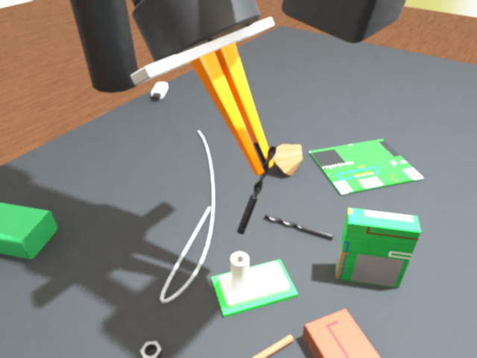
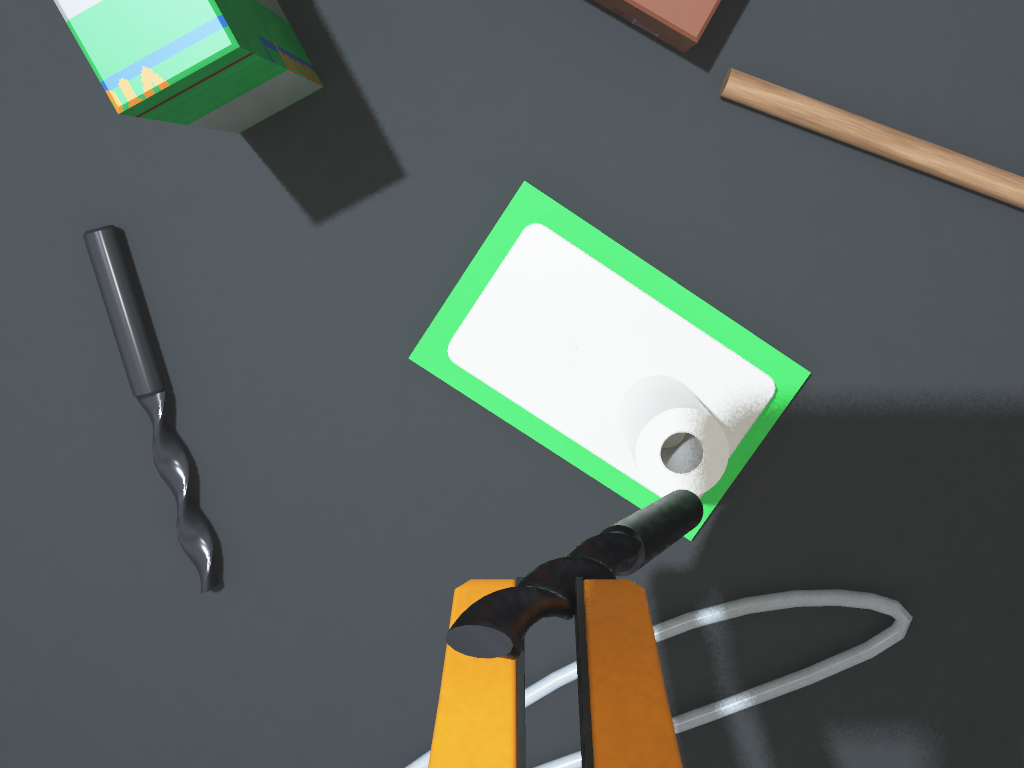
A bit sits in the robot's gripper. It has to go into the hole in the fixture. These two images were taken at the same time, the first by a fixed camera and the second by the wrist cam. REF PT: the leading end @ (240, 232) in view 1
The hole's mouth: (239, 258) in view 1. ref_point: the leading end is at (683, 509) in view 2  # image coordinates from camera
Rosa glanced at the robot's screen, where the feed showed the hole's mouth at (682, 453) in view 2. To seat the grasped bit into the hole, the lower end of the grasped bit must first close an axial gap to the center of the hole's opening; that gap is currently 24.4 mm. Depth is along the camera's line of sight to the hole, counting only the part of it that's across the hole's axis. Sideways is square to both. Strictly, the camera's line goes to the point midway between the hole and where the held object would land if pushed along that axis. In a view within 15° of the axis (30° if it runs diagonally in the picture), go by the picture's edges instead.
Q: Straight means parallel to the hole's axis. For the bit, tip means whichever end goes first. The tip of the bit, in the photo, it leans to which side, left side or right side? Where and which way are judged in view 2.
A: right
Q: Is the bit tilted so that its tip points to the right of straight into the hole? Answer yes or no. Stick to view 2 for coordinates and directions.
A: yes
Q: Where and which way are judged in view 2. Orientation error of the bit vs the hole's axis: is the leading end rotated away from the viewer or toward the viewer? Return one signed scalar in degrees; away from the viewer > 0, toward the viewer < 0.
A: 17
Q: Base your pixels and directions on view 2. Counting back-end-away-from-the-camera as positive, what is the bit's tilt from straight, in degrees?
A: -17 degrees
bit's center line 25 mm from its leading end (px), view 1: (251, 204)
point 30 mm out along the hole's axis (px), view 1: (239, 230)
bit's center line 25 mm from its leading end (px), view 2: (635, 540)
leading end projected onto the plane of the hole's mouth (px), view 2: (660, 465)
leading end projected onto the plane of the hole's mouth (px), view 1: (240, 255)
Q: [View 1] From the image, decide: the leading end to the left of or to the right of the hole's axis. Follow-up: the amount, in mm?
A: 1 mm right
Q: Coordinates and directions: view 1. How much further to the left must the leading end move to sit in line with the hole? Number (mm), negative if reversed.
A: 1
